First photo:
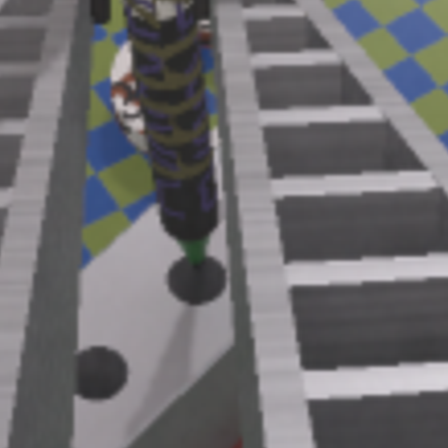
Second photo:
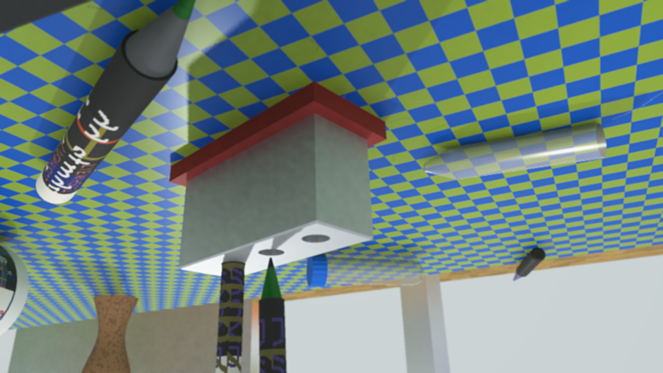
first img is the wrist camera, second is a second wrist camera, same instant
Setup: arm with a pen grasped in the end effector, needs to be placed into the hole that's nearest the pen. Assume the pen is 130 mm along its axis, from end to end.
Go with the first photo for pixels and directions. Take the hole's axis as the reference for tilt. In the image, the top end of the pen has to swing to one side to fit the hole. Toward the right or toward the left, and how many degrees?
Toward the right, 2°

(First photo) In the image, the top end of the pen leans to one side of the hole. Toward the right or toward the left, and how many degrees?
Toward the left, 2°
